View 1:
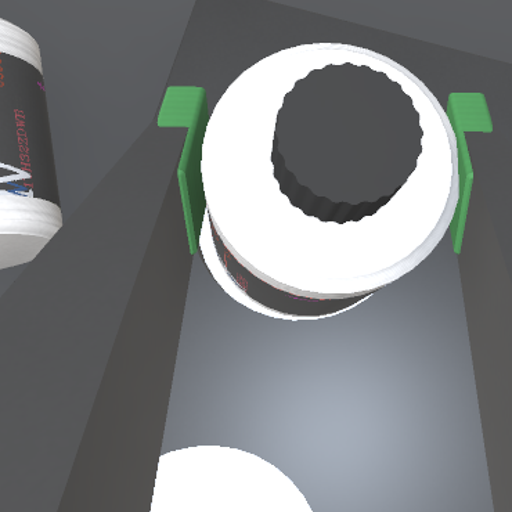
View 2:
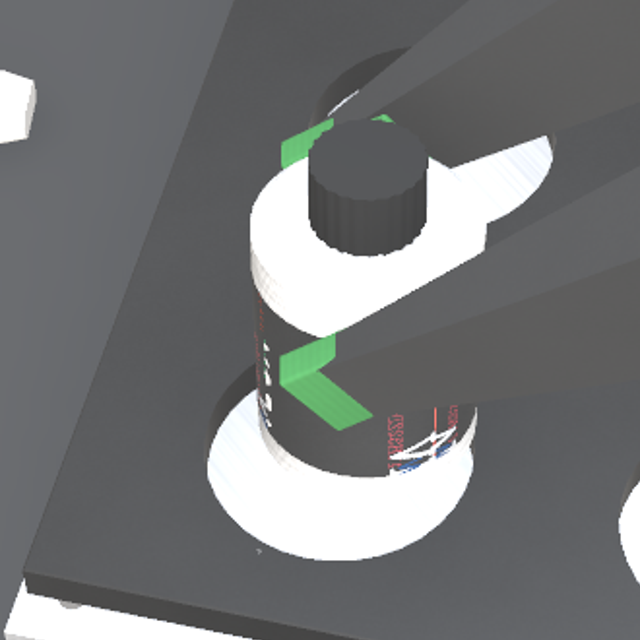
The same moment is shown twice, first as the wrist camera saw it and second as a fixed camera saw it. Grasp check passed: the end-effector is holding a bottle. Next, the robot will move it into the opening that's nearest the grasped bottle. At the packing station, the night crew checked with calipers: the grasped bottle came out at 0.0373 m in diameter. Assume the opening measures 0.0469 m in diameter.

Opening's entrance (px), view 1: [303, 208]
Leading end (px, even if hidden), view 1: [306, 226]
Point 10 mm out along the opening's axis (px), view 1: [301, 197]
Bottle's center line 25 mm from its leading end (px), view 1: [319, 197]
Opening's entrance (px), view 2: [339, 445]
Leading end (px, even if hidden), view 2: [367, 422]
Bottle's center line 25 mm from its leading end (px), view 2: [367, 321]
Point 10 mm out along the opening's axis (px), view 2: [338, 412]
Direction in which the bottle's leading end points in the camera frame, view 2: [-0.01, 0.66, 0.75]
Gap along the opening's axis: 6 mm
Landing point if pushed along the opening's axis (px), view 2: [367, 441]
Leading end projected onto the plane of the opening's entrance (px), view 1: [306, 231]
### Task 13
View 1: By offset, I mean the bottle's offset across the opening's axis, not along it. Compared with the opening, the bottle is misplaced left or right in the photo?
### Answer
Right
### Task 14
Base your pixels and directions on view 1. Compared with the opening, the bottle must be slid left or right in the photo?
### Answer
Left
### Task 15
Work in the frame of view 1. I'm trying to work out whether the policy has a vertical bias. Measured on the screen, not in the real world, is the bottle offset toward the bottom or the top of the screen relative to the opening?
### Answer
Bottom
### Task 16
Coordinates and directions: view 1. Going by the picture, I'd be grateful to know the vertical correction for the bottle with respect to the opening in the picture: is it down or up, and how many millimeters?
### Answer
Up, 5 mm
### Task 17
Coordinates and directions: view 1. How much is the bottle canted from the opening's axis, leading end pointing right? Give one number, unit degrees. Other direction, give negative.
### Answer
-7
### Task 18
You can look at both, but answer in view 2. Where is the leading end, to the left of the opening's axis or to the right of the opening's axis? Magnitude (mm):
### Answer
5 mm right
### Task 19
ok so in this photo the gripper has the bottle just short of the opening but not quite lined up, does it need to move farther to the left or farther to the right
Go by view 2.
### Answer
farther to the left
